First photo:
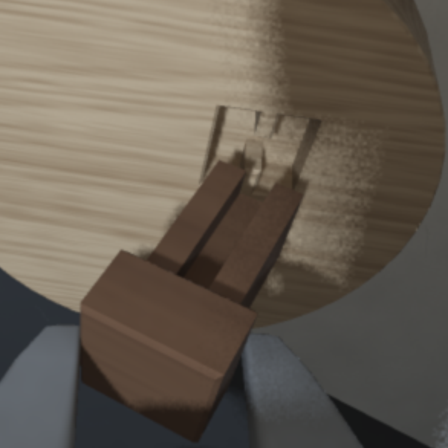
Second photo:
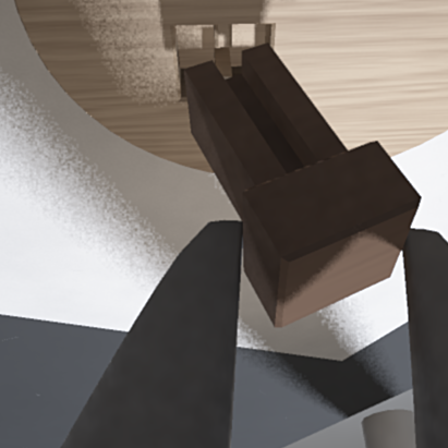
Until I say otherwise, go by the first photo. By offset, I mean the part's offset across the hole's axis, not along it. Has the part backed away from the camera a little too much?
Yes

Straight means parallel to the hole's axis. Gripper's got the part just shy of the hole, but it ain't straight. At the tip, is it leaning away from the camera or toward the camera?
Away

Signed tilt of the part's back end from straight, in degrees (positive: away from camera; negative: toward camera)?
-4.2°

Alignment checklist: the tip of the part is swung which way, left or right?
right

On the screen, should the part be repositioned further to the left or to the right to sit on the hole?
It should be repositioned further to the right.
